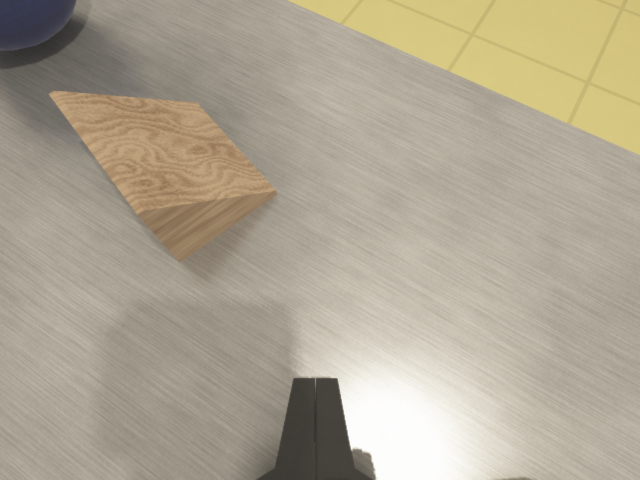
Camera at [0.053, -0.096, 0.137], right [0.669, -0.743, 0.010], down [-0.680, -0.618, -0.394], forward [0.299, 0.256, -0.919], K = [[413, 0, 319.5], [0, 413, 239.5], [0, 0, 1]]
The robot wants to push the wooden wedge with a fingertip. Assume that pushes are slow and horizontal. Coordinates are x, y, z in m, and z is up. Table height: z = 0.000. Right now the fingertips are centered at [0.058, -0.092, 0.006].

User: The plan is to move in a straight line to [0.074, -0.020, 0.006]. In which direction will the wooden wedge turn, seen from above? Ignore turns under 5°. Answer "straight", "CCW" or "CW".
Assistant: straight

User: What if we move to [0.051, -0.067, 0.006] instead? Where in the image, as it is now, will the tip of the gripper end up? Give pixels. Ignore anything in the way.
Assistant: [242, 354]

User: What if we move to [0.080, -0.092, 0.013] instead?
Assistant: [366, 332]

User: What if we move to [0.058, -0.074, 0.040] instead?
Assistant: [259, 333]
